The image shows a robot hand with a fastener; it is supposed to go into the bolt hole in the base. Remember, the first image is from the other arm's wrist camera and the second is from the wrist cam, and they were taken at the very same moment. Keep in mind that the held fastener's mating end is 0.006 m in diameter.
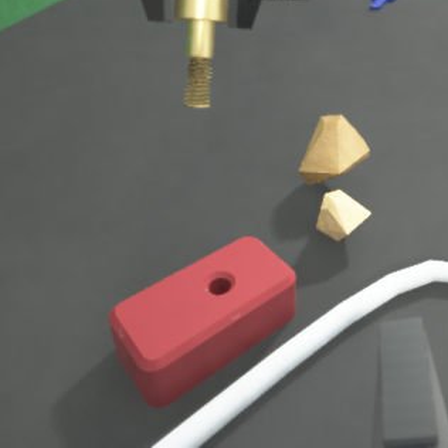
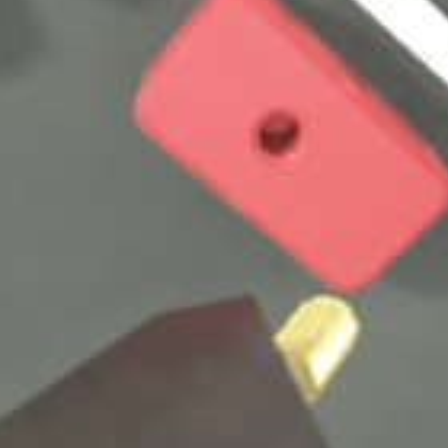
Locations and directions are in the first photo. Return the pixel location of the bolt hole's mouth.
(219, 283)

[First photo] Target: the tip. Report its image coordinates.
(196, 106)

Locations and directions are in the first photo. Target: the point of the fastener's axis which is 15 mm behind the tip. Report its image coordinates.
(200, 38)

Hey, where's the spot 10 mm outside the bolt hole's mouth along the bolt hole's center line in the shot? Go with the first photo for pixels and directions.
(216, 255)

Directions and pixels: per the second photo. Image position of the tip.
(328, 324)

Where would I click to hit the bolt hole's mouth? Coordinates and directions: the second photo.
(280, 138)

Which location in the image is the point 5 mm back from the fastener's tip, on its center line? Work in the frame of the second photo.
(310, 348)

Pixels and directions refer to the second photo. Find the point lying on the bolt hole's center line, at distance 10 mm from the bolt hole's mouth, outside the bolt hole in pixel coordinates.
(284, 160)

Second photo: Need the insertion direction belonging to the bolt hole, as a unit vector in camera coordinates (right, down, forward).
[0.03, -0.53, 0.85]

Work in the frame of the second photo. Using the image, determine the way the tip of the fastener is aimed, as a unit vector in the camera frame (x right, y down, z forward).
[0.44, -0.48, 0.76]

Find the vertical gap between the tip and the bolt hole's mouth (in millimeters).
55.9

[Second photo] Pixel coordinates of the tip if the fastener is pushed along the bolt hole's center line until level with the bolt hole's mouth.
(291, 142)

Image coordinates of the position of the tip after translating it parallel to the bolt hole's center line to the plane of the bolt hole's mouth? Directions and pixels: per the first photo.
(215, 287)

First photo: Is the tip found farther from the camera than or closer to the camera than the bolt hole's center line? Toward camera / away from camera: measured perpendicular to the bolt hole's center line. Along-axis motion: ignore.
Closer

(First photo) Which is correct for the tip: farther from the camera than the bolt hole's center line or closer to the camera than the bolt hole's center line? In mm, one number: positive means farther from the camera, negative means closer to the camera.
-1.4

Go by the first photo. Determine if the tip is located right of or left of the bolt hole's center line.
Left

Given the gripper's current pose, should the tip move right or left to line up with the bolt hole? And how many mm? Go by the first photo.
1.2 mm right

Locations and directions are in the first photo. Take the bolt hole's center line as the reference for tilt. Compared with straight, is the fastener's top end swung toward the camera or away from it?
The top end is swung away from the camera.

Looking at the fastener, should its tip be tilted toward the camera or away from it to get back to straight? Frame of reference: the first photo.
away

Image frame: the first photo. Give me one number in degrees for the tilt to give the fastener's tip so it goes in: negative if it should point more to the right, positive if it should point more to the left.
-9°

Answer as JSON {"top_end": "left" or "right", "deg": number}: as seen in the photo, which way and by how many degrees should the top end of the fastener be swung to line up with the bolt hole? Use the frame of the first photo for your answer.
{"top_end": "left", "deg": 9}
